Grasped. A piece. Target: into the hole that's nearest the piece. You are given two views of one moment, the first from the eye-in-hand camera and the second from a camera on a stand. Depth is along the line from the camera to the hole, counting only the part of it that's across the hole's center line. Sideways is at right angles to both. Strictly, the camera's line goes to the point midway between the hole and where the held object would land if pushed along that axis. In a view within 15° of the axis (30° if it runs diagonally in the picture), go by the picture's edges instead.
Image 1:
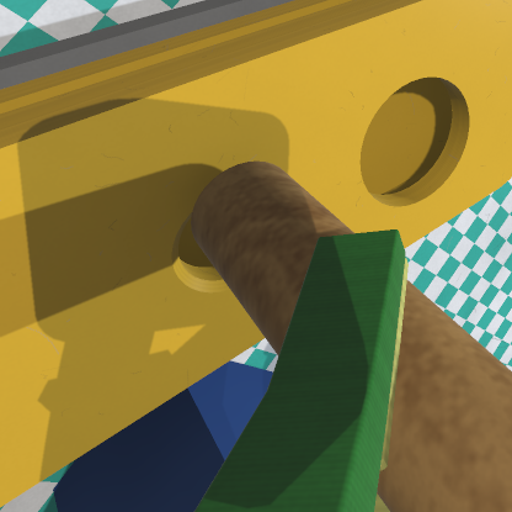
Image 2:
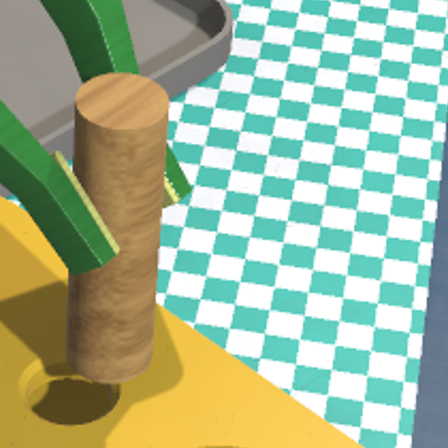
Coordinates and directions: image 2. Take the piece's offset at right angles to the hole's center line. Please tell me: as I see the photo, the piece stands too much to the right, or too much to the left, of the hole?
Too much to the right
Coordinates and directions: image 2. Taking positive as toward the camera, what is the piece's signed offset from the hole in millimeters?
-6 mm
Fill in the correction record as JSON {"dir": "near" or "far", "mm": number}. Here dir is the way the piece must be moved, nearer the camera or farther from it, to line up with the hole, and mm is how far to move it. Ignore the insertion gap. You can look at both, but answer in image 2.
{"dir": "near", "mm": 6}
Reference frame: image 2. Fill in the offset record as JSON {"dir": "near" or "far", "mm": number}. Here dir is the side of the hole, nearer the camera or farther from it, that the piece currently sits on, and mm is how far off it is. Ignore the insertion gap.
{"dir": "far", "mm": 6}
